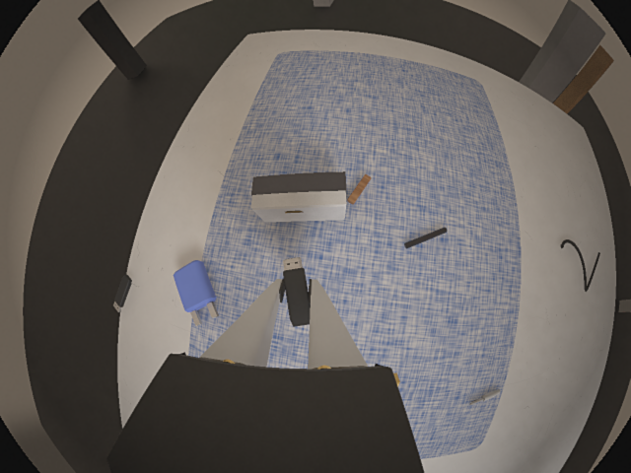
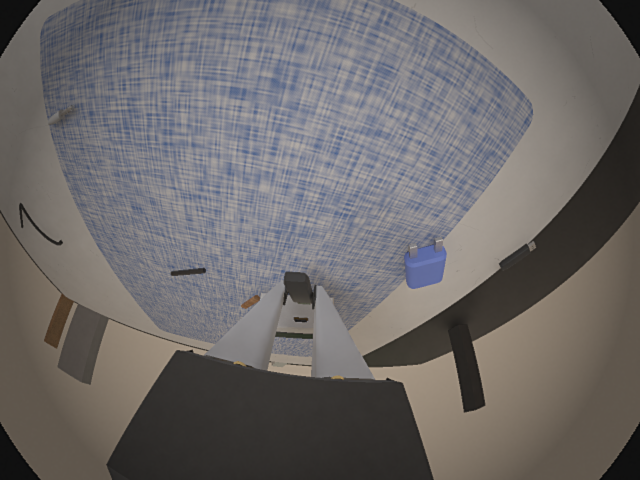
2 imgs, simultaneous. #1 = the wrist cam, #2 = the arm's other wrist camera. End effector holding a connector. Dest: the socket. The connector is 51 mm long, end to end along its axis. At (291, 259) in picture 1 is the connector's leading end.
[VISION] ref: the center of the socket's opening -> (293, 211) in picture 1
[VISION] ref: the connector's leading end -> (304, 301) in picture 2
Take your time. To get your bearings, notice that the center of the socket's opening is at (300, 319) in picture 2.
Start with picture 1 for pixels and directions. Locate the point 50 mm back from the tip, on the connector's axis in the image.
(302, 324)
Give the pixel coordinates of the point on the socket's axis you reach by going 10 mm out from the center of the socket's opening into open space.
(293, 223)
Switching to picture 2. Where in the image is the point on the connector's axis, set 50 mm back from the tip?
(295, 277)
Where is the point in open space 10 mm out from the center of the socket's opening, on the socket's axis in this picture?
(301, 315)
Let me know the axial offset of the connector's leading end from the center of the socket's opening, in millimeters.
38.2 mm
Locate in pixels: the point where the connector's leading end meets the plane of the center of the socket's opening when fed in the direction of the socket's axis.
(301, 319)
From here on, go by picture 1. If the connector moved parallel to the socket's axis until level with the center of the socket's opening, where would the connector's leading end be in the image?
(293, 212)
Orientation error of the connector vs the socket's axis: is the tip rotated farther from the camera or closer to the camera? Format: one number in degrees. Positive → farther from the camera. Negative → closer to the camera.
10.9
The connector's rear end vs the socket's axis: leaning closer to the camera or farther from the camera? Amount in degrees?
closer, 10.9°
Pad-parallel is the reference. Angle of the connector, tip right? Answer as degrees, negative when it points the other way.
-10.1
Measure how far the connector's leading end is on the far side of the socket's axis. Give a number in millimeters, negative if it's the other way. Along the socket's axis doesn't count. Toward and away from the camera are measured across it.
0.8
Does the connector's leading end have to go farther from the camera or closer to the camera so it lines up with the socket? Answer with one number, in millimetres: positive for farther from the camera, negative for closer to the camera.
-0.8
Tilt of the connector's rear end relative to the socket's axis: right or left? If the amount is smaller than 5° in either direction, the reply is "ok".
right
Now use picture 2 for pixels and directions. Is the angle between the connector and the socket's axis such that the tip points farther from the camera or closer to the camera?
farther
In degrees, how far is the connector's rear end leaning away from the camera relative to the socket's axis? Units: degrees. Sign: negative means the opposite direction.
-10.2
